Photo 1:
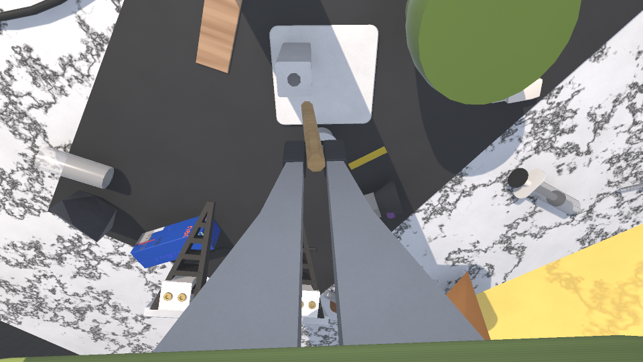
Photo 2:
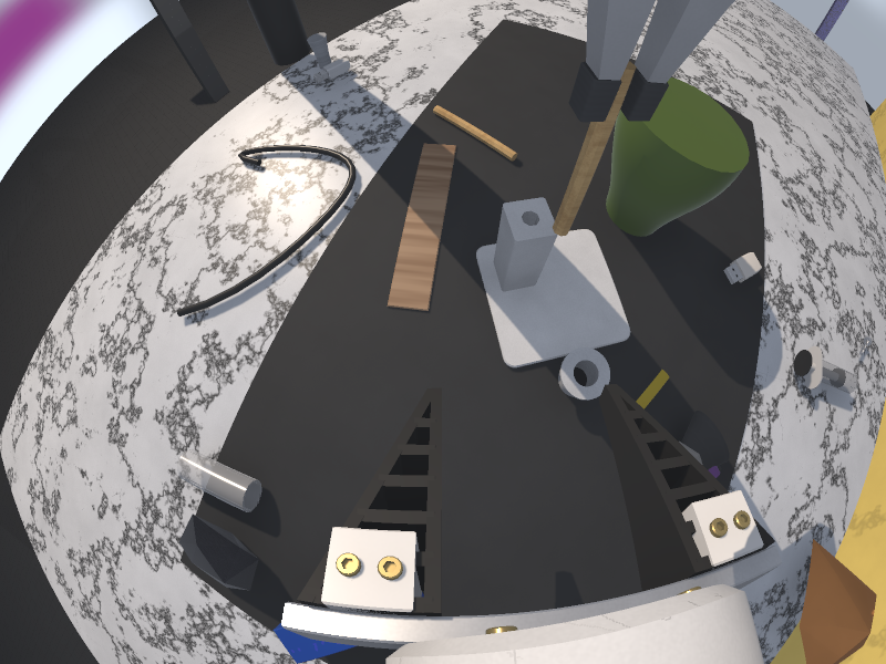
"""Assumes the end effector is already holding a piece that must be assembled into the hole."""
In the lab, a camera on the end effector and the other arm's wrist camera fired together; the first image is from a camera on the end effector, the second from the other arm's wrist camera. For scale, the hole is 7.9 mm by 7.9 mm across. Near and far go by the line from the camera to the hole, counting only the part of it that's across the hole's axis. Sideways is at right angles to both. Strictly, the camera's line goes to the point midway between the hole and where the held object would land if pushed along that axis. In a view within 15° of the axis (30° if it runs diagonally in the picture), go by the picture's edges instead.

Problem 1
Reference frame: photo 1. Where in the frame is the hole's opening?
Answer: (294, 79)

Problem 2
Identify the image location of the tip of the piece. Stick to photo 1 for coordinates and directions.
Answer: (307, 106)

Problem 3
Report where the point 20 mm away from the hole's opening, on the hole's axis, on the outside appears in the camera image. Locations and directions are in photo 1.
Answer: (292, 90)

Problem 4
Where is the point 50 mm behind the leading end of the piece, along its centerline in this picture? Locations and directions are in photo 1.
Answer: (311, 136)

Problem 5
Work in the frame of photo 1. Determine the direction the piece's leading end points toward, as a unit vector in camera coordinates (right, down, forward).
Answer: [-0.08, -0.48, 0.87]

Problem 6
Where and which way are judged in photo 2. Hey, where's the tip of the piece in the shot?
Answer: (560, 229)

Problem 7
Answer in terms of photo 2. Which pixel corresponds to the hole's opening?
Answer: (530, 218)

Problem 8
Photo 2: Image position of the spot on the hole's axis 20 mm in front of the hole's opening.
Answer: (538, 191)

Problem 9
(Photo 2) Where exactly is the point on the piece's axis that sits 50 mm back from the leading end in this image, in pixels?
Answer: (596, 138)

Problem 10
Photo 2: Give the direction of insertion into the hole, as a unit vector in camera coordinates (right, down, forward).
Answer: [0.05, 0.28, 0.96]

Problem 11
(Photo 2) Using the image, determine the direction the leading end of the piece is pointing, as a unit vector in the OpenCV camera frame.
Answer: [0.01, 0.37, 0.93]

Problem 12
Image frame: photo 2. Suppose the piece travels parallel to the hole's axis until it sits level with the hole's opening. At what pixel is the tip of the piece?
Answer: (555, 240)

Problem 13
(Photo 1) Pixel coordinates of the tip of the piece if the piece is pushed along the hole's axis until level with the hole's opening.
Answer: (307, 101)

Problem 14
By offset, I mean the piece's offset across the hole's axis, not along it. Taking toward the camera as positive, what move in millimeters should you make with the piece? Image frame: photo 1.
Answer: 13 mm

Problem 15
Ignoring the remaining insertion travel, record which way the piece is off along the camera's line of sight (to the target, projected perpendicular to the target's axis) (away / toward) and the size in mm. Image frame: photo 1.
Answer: Away, 13 mm

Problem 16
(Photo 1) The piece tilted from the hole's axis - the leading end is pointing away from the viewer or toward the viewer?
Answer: Away

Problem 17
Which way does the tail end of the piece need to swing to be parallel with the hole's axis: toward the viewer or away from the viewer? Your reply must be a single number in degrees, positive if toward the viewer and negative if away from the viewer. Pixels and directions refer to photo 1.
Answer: -5

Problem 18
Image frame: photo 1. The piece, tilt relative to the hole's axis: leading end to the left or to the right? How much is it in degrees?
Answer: Left, 3°

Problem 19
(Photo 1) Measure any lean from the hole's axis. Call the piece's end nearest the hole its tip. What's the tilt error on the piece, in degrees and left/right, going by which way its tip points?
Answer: 3° left

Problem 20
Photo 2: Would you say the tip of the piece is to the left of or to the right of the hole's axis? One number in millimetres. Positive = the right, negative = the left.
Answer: 14
